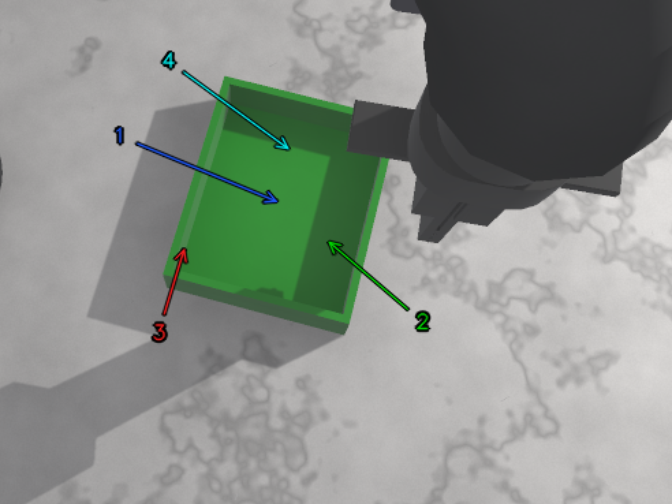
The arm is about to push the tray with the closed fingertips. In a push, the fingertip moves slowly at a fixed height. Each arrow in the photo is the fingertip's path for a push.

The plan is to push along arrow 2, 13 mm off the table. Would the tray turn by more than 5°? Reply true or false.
false
